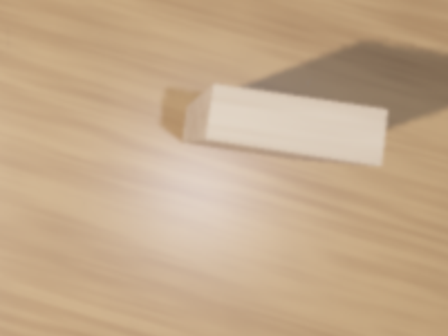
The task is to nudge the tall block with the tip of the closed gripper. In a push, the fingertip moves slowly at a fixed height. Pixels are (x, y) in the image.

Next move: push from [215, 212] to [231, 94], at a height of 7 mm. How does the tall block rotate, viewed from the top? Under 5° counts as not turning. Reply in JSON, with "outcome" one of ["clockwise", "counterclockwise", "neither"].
{"outcome": "clockwise"}
